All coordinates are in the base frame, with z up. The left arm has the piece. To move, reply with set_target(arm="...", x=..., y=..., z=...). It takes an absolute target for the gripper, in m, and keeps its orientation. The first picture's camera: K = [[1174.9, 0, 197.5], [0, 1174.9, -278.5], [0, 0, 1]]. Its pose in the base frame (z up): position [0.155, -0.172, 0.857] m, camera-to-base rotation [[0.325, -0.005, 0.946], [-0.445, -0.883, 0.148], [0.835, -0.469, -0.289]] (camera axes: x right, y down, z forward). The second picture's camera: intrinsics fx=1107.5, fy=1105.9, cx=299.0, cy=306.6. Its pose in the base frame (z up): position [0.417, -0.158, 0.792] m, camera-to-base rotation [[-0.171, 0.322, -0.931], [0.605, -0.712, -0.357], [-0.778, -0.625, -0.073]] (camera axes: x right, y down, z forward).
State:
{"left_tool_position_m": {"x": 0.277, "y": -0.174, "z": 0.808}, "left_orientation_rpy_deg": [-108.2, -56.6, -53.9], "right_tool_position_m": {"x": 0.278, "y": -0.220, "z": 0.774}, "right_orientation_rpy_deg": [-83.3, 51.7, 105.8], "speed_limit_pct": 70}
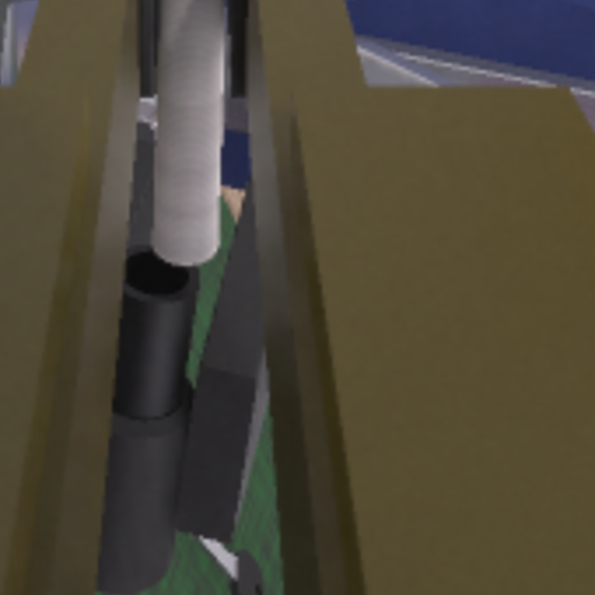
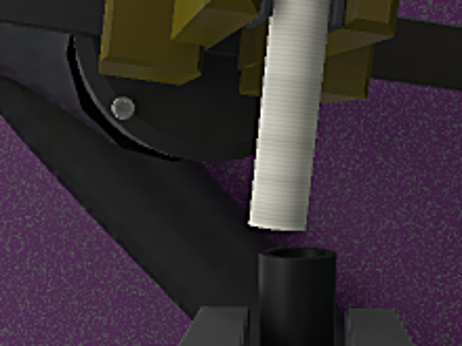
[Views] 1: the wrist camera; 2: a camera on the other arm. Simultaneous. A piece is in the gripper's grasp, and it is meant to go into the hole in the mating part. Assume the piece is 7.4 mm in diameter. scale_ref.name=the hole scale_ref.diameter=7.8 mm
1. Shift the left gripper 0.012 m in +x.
set_target(arm="left", x=0.289, y=-0.174, z=0.808)
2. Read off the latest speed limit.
70%
